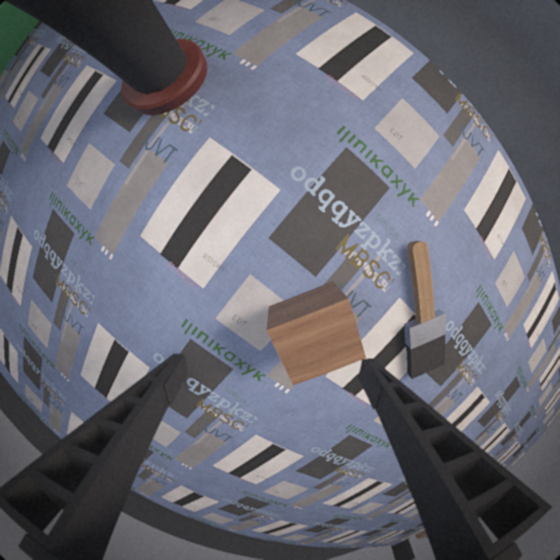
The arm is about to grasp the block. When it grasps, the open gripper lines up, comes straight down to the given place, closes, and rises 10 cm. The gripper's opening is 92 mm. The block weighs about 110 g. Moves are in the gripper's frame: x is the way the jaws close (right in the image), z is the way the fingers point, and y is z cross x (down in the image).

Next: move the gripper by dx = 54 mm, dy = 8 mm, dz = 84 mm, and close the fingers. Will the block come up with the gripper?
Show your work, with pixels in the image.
Open fingertips: (283, 321) and (385, 321)
Their height above the table: 24 mm
Way in: a finger hits the block at (282, 342).
Answer: No.

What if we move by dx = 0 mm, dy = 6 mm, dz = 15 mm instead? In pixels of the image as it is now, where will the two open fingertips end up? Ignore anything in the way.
(196, 359) and (350, 363)

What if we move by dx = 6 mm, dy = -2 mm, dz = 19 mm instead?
(206, 346) and (360, 348)
